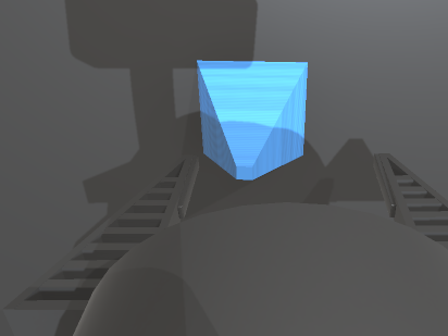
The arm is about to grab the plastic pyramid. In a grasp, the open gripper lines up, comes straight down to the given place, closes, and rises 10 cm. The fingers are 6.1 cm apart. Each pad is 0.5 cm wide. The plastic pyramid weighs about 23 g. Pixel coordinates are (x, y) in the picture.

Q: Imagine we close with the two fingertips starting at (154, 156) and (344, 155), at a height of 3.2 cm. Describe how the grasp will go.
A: It's held firmly, and lifts cleanly.
